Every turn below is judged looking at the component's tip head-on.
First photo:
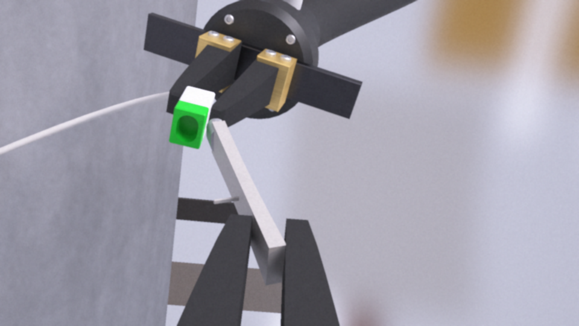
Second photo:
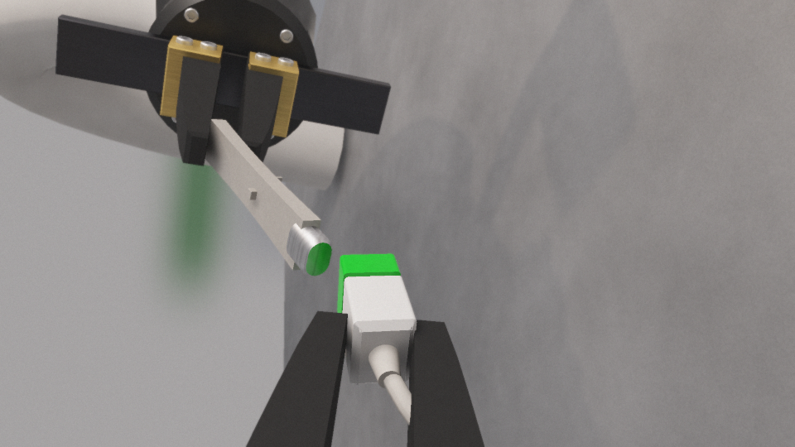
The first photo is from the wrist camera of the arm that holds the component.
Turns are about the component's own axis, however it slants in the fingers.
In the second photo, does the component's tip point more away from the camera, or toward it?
toward
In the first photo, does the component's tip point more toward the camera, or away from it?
away
